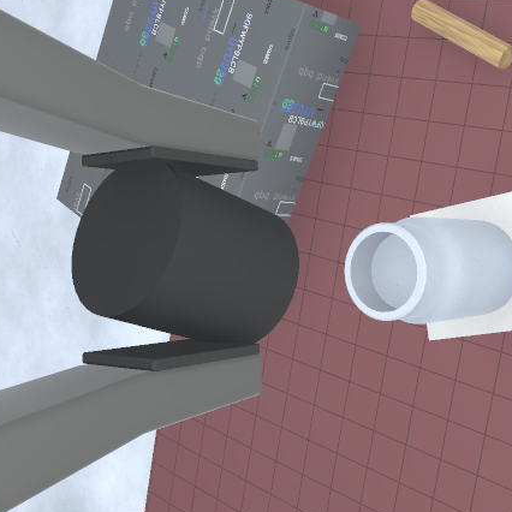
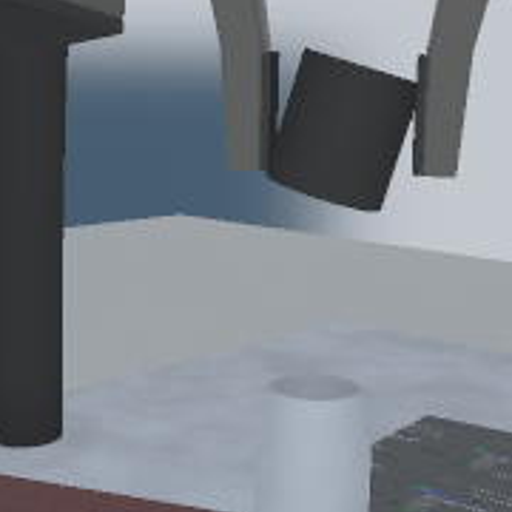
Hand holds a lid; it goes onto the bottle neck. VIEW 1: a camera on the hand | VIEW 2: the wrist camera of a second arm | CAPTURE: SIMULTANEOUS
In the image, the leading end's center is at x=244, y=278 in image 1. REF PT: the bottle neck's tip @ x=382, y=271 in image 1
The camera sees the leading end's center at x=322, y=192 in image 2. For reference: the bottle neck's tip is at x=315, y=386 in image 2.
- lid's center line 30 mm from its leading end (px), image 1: x=124, y=235
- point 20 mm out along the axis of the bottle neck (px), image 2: x=318, y=304
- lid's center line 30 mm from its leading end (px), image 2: x=363, y=66
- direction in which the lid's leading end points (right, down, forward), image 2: [-0.29, 0.93, 0.22]
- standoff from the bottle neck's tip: 46.0 mm
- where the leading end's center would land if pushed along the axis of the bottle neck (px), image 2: x=315, y=384
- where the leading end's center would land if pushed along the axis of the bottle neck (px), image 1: x=375, y=272

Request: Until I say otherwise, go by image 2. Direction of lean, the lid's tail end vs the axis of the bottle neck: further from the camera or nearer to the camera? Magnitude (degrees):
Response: nearer, 1°

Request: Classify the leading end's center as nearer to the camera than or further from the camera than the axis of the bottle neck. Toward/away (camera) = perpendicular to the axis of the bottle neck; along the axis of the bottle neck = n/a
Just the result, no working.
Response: further

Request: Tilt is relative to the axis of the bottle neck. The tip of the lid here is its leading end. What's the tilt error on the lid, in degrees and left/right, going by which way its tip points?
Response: 16° left

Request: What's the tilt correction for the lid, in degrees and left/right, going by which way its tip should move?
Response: 16° right
